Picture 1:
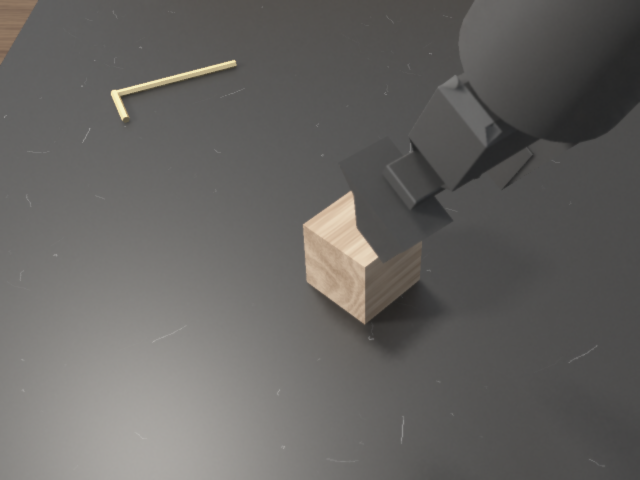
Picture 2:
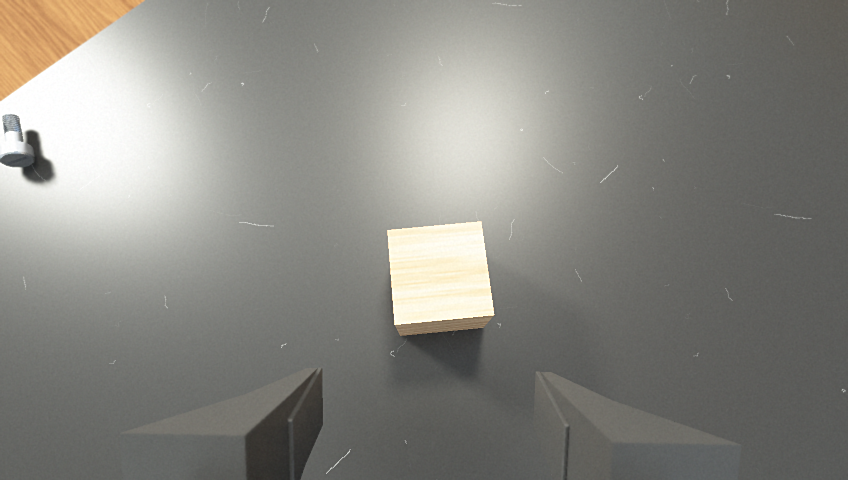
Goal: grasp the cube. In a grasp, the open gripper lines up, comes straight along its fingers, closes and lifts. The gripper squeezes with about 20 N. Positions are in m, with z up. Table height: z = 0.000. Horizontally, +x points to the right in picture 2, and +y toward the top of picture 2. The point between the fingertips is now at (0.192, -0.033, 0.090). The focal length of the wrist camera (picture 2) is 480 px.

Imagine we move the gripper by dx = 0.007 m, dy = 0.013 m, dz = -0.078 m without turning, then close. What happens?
The fingers miss it, and close on air.

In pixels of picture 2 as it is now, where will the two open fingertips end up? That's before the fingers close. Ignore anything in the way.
(375, 363) and (511, 366)
